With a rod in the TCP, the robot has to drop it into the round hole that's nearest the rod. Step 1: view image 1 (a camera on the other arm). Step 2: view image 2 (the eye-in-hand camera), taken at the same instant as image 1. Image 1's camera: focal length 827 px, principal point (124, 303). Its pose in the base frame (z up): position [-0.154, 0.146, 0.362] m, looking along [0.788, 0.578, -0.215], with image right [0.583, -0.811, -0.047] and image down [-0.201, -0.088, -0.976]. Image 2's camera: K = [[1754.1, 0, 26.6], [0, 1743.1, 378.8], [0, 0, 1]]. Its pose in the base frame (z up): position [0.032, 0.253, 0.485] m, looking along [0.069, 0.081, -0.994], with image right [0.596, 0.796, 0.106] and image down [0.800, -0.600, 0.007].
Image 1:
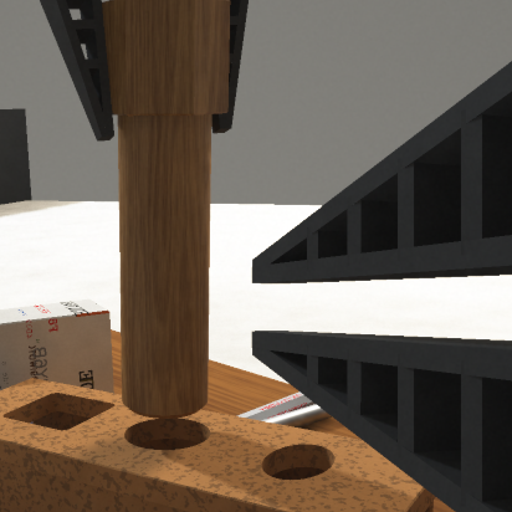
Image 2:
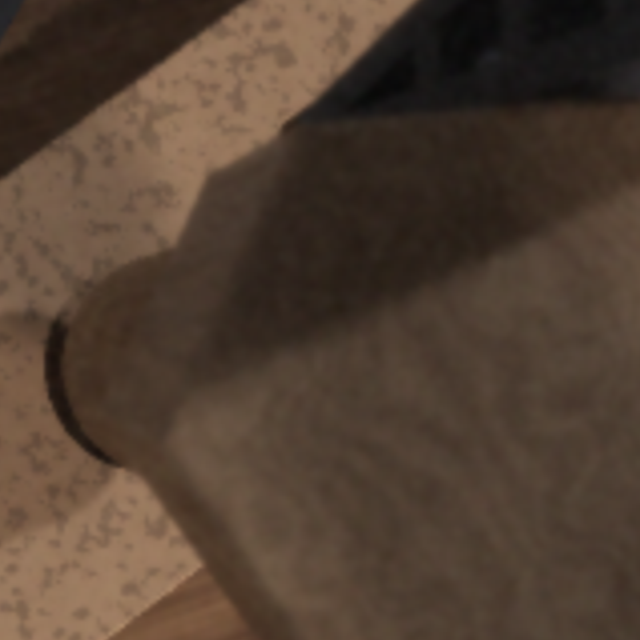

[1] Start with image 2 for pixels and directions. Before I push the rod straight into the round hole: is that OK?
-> No. Tilt the rod's rear end 3° to the right, pivoting on its leading end. Move the rod 1.0 mm to the left. Then push it straight in.
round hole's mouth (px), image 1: (167, 433)
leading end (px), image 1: (164, 404)
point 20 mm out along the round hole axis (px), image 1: (164, 373)
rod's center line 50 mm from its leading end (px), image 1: (164, 250)
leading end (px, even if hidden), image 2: (173, 365)
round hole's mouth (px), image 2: (151, 366)
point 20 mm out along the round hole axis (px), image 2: (181, 366)
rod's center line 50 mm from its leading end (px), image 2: (248, 375)
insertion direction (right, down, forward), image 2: [-0.11, -0.01, 0.99]
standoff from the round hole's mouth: 9.5 mm
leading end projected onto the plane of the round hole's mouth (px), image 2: (159, 365)
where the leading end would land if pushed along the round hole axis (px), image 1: (165, 432)
